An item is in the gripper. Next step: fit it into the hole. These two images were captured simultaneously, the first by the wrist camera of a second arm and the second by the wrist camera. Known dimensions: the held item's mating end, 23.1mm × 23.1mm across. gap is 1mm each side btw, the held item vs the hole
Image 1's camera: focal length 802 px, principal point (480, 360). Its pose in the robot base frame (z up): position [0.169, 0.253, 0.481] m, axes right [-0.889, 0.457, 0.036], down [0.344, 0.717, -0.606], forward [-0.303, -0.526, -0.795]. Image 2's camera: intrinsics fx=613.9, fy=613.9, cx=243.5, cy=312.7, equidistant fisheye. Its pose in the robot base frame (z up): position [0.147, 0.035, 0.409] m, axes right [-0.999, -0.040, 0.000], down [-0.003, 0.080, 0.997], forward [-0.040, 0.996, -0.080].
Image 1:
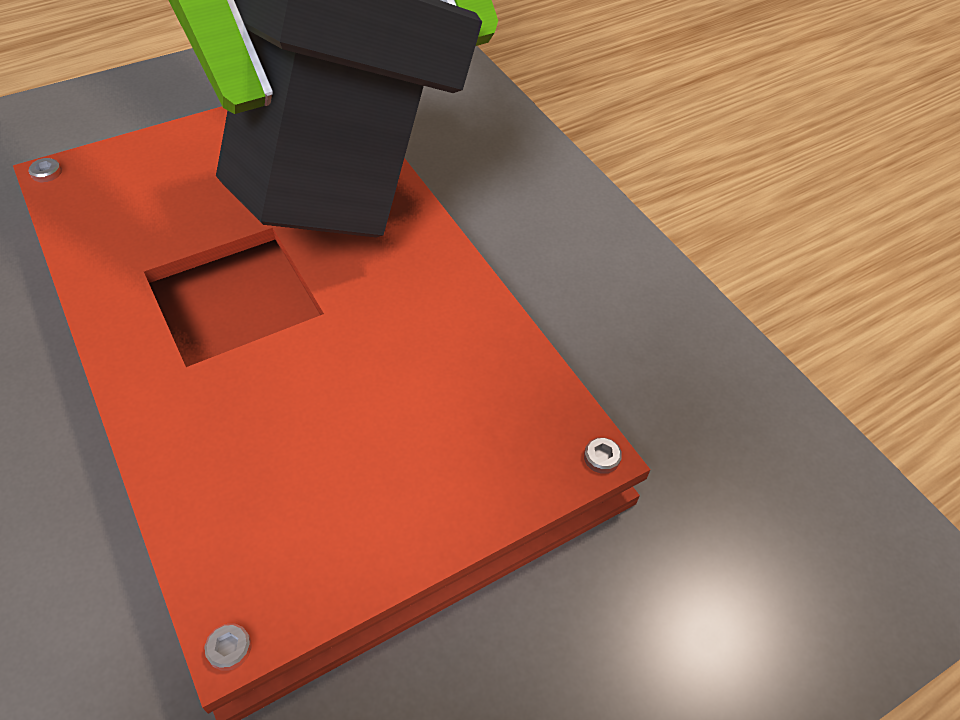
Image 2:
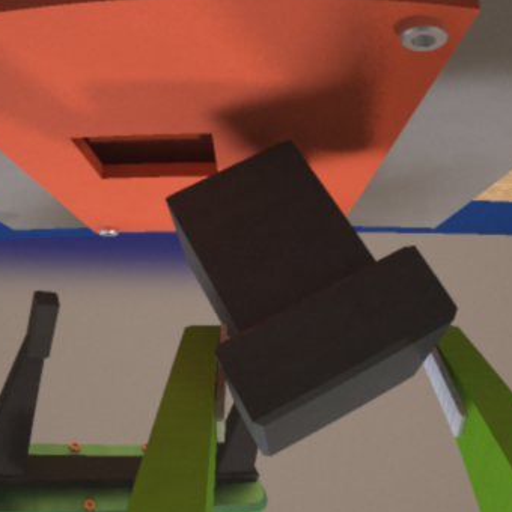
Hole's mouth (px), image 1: (232, 292)
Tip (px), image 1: (298, 209)
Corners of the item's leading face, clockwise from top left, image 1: (220, 182), (327, 197), (376, 237), (262, 224)
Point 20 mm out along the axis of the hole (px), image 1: (206, 209)
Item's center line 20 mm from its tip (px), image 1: (322, 99)
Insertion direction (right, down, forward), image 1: [-0.04, 0.61, 0.79]
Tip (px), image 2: (232, 201)
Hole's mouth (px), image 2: (150, 158)
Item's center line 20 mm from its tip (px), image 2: (287, 290)
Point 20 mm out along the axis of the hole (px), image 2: (147, 260)
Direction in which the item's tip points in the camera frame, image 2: [-0.46, -0.81, 0.35]
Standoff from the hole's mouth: 9.9 mm
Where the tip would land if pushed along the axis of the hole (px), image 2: (233, 149)
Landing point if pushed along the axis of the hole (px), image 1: (305, 248)

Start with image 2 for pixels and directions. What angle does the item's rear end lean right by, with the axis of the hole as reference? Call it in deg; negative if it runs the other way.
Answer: 26

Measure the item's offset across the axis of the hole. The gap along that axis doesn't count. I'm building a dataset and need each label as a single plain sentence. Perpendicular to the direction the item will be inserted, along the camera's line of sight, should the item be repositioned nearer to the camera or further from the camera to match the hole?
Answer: It should be repositioned further from the camera.

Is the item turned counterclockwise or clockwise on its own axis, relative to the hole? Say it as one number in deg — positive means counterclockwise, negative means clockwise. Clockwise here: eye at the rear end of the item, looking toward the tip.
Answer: 0

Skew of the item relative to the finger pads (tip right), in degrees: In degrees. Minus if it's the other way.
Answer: -28

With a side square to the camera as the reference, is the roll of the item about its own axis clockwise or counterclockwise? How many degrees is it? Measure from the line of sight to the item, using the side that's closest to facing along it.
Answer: 12° clockwise

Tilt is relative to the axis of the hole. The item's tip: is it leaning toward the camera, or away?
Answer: away

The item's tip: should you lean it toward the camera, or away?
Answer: toward

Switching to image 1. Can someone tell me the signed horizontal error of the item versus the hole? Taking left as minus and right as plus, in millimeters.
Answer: +14.8 mm

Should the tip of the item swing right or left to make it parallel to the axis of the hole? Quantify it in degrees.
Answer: 24° right

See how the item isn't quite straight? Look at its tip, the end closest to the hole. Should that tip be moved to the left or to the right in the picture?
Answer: Right
